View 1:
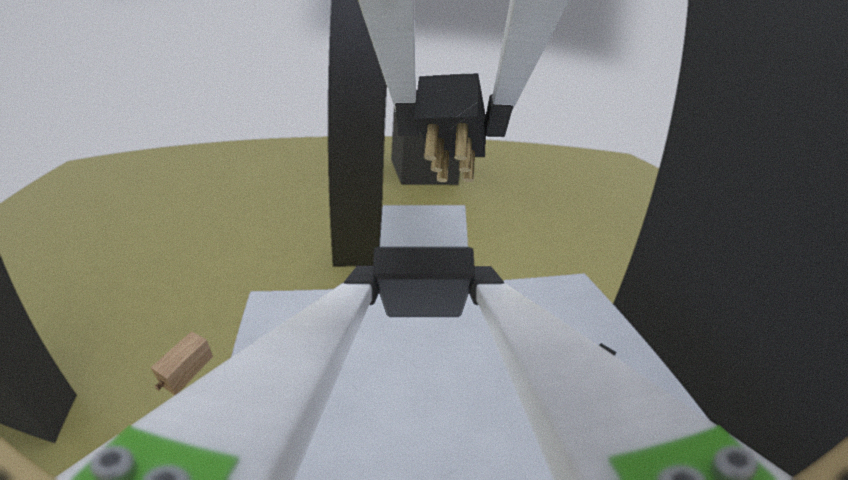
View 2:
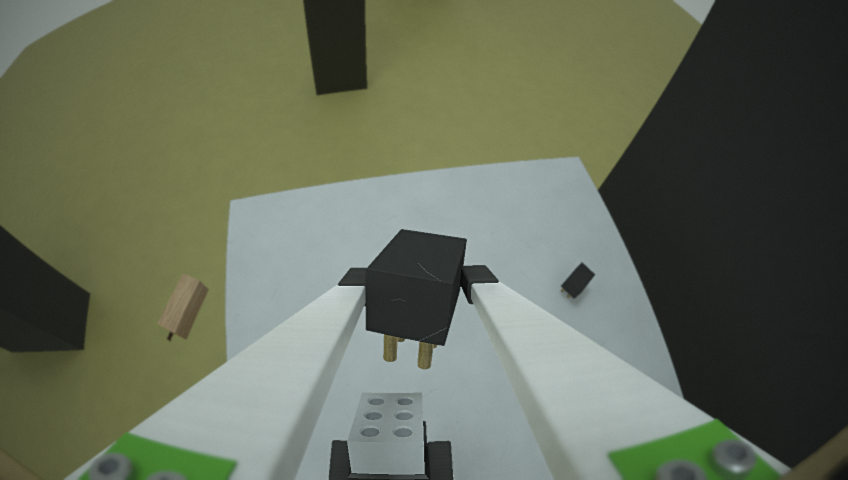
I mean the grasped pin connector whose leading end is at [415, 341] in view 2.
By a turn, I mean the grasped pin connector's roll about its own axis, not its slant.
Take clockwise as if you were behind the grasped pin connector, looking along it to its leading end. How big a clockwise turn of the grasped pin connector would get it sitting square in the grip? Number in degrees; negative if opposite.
-14
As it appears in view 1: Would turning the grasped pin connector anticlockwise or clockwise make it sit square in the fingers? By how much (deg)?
Clockwise, 14 degrees
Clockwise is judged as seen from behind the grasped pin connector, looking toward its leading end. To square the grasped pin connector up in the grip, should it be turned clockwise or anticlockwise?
Anticlockwise
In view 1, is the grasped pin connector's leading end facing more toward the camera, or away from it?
Toward
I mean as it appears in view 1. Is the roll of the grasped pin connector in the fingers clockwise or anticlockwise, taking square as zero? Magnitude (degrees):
Anticlockwise, 14 degrees
